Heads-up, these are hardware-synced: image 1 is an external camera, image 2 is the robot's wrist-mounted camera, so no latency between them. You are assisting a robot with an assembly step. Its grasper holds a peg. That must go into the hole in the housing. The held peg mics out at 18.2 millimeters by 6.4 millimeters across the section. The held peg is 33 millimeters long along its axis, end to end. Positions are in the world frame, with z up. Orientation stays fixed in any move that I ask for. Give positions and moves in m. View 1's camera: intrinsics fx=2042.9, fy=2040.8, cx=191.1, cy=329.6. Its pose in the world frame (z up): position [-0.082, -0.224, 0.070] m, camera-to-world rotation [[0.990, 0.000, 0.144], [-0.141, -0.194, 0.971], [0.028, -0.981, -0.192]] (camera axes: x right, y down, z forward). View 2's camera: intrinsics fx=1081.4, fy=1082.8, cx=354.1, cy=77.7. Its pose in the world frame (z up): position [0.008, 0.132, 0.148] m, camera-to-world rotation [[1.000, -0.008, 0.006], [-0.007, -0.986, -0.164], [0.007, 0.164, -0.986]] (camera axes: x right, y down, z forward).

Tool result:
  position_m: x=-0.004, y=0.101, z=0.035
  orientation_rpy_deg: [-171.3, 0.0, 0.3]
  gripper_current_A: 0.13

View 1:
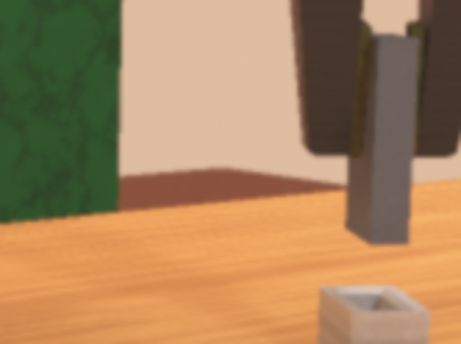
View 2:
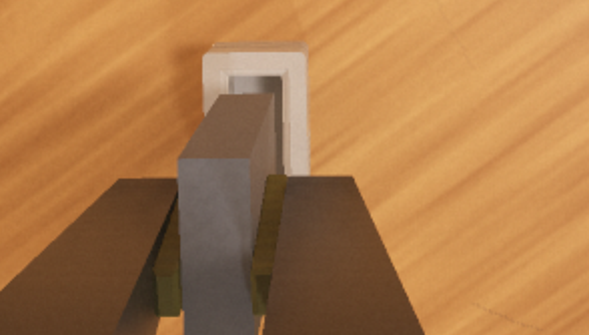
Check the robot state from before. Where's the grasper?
x=-0.004, y=0.101, z=0.035
